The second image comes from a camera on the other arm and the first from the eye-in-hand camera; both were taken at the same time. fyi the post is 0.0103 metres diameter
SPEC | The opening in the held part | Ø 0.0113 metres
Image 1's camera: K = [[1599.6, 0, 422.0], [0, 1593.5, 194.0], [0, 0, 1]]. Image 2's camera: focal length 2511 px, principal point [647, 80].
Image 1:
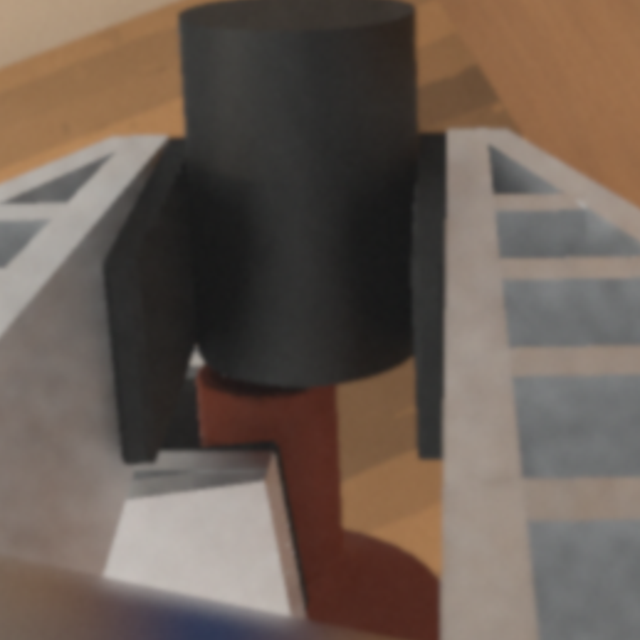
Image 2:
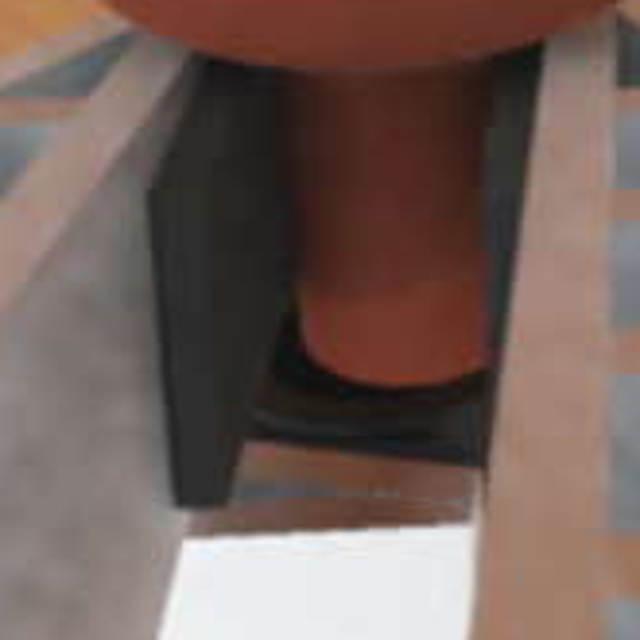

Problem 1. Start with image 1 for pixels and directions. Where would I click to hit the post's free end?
[266, 368]
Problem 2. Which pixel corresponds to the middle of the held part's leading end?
[310, 346]
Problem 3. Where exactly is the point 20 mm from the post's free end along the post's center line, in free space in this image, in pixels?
[251, 107]
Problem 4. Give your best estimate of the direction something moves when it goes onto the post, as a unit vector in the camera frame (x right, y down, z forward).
[0.02, 0.95, 0.31]
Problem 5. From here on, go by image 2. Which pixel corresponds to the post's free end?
[412, 328]
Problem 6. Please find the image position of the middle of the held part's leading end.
[375, 337]
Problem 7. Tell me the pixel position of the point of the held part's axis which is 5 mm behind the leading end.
[385, 420]
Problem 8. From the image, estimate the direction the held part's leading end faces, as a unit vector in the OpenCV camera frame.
[-0.06, -0.89, -0.45]
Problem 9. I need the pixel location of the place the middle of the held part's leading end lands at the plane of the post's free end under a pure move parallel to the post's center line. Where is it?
[371, 289]
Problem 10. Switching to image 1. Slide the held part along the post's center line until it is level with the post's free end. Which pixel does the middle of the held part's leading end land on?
[312, 381]
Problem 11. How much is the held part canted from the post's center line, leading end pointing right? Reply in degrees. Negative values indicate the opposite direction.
0
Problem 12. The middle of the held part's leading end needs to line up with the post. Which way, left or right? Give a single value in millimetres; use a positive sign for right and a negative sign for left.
-3
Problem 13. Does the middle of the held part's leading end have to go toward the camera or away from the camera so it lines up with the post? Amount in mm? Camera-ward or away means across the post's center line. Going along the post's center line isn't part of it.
away, 3 mm
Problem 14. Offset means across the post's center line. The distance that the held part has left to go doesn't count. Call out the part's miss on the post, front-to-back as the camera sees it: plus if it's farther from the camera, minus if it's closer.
-3 mm
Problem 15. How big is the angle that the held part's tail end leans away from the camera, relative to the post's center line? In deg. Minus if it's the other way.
2
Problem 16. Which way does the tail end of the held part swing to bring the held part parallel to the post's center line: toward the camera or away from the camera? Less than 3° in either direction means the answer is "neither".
neither
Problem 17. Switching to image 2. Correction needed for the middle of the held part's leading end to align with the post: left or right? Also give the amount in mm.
right, 2 mm
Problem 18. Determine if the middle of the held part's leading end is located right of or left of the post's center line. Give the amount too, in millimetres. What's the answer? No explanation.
left, 2 mm
